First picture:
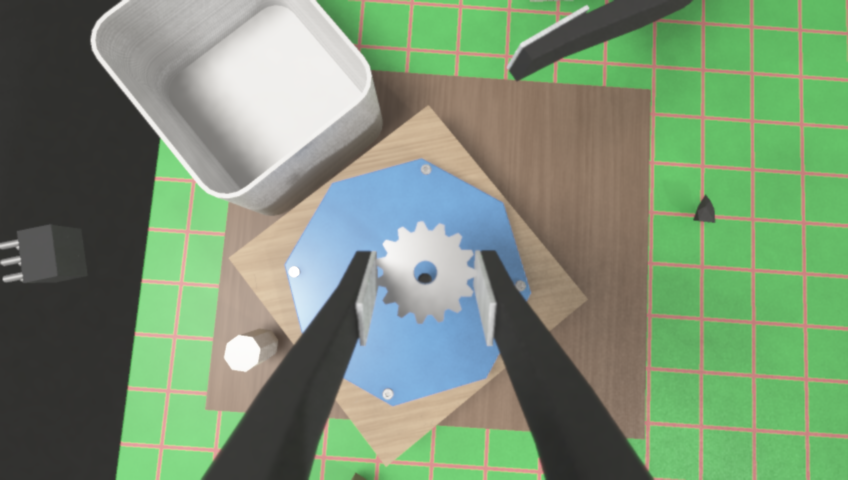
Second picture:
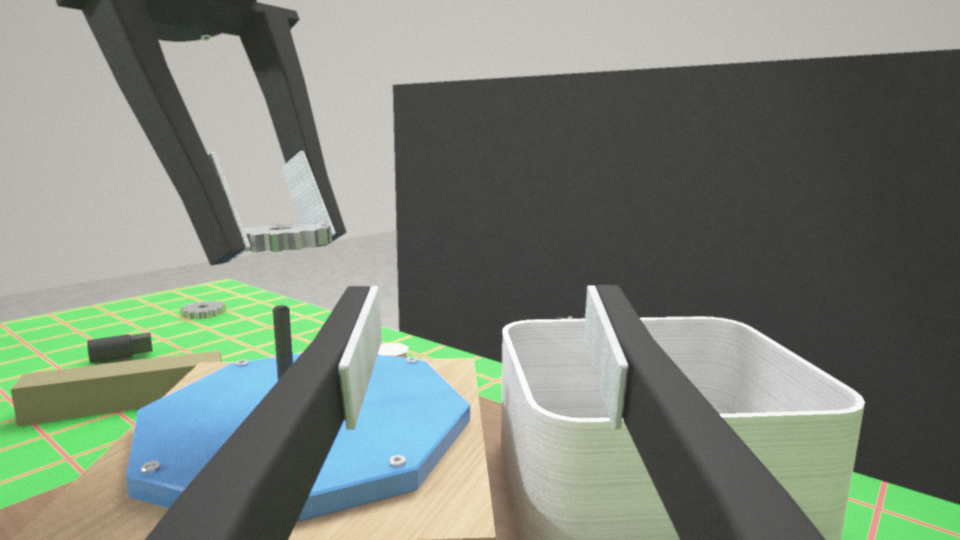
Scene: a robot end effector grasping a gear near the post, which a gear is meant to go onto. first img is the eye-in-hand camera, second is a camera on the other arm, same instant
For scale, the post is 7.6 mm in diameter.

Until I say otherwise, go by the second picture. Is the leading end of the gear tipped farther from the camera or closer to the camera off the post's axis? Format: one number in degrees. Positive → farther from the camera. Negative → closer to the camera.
-3

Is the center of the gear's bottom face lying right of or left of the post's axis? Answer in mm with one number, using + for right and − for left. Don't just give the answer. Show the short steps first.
Leading end at (282, 244), post at (280, 306)
Gap along the axis ≈ 28.7 mm
Pushed straight on, it lands at (286, 307)
Its miss has a component of 5.6 px right
Scale that way ≈ 2.34 px/mm
Offset = 5.6 / 2.34 = 2.4 mm
Final answer: 2.4

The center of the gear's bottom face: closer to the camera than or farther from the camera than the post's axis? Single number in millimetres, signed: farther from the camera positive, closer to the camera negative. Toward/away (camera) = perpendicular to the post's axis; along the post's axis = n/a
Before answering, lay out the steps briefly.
Leading end at (282, 244), post at (280, 306)
Gap along the axis ≈ 28.7 mm
Pushed straight on, it lands at (286, 307)
Its miss has a component of 2.1 px closer to the camera
Scale that way ≈ 0.62 px/mm
Offset = 2.1 / 0.62 = 3.4 mm
Final answer: -3.4
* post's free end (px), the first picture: (424, 280)
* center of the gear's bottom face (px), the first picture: (425, 271)
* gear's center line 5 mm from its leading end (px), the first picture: (425, 272)
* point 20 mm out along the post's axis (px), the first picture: (425, 281)
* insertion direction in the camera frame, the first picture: [-0.01, 0.09, 1.00]
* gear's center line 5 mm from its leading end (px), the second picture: (280, 233)
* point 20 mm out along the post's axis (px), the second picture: (277, 263)
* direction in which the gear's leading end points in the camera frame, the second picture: [0.03, 0.98, 0.19]
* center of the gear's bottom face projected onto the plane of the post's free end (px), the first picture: (424, 272)
